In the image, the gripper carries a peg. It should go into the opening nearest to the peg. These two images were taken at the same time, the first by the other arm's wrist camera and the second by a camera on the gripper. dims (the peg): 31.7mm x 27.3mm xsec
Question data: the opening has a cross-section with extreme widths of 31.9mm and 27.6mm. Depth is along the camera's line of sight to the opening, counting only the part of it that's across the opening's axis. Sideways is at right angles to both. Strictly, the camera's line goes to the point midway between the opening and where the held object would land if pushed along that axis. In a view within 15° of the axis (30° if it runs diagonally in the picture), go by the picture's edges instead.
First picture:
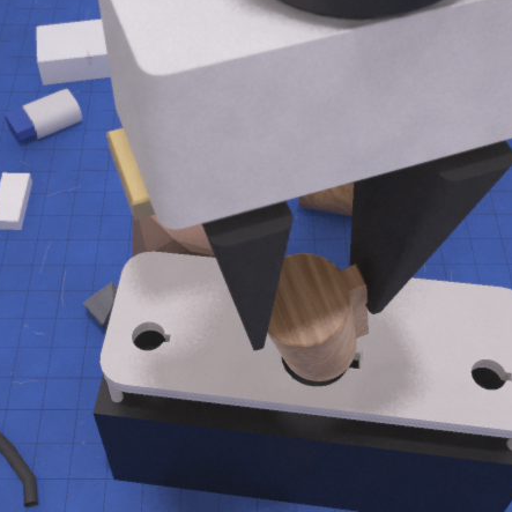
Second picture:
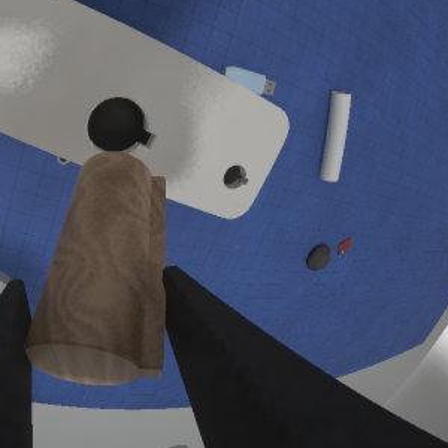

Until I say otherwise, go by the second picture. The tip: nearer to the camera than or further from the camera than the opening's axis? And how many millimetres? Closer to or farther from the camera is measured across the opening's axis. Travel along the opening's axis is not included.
8.4 mm further
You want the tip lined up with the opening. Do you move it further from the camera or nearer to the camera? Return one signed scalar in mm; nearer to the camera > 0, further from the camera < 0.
8.4
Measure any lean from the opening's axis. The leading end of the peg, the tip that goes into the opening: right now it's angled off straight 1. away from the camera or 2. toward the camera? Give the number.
2
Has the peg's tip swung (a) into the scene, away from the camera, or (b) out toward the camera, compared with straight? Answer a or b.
b
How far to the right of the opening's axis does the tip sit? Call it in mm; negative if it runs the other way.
-11.0
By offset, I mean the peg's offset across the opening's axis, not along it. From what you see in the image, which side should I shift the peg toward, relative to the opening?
The right
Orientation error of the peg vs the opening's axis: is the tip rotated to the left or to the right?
Right
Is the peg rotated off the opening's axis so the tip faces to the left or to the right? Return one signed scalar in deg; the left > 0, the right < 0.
-20
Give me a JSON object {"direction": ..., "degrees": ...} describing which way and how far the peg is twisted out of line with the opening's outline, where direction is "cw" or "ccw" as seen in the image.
{"direction": "ccw", "degrees": 27}
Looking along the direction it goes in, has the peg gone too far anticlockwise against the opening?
Yes
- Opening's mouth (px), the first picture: (315, 354)
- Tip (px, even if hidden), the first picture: (318, 343)
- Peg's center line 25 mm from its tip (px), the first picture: (313, 330)
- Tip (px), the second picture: (115, 181)
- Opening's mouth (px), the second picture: (117, 127)
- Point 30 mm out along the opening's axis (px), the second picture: (130, 146)
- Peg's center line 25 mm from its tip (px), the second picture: (107, 230)
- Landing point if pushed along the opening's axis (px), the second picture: (104, 154)
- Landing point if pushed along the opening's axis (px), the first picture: (312, 385)
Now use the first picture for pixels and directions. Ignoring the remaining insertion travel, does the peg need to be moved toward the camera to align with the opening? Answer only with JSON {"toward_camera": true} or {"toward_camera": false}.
{"toward_camera": false}
